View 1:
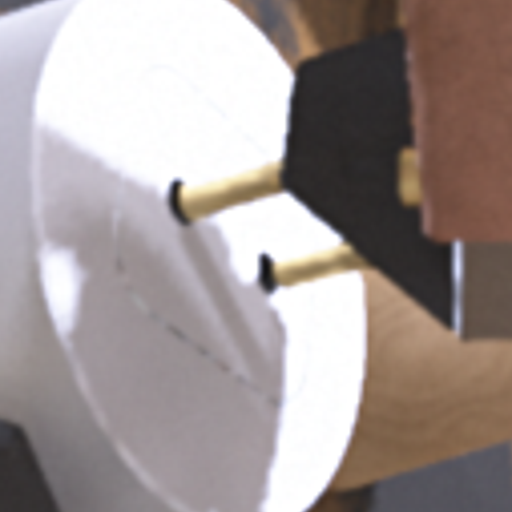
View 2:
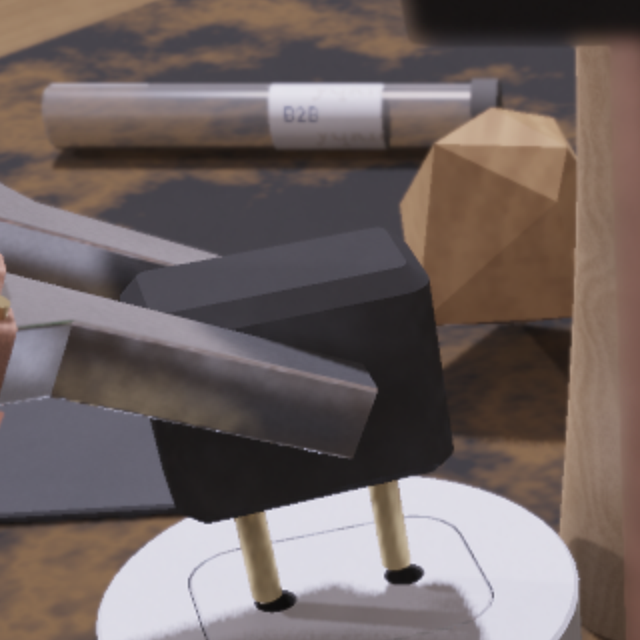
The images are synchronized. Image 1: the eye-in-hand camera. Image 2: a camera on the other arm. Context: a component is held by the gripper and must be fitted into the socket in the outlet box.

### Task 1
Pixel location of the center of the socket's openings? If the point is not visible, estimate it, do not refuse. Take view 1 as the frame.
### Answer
(226, 238)
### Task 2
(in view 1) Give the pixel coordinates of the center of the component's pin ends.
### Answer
(236, 240)
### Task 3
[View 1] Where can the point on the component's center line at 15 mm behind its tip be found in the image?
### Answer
(341, 211)
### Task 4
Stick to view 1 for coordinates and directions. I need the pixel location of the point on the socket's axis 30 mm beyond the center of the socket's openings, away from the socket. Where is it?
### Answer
(445, 183)
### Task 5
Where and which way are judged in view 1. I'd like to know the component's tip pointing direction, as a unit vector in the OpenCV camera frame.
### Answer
[-0.88, 0.25, 0.41]
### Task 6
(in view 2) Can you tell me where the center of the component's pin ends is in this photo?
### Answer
(333, 580)
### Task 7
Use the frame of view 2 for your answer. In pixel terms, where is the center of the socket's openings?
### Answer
(340, 587)
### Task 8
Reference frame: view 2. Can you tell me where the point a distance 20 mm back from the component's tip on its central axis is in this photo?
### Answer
(309, 462)
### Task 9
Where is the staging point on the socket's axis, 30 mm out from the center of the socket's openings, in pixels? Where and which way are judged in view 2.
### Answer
(315, 406)
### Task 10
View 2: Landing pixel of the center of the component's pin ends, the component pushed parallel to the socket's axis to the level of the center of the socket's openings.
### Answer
(335, 594)
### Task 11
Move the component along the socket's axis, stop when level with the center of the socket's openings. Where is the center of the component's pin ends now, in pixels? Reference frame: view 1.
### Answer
(219, 245)
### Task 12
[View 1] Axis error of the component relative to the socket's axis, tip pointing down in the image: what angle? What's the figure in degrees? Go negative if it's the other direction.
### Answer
+1
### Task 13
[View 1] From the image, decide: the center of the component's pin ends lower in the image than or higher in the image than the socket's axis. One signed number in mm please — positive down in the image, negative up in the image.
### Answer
+1
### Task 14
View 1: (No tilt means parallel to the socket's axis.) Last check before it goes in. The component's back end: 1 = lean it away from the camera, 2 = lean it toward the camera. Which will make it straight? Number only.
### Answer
1
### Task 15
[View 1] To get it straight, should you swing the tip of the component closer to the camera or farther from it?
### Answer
closer
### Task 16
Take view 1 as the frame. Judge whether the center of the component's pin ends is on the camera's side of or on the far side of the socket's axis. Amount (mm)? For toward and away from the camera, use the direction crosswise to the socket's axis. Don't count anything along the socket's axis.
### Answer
2 mm to the camera's side
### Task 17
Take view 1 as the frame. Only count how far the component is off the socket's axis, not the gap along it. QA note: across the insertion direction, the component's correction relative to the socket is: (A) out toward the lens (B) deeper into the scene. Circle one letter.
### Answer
B
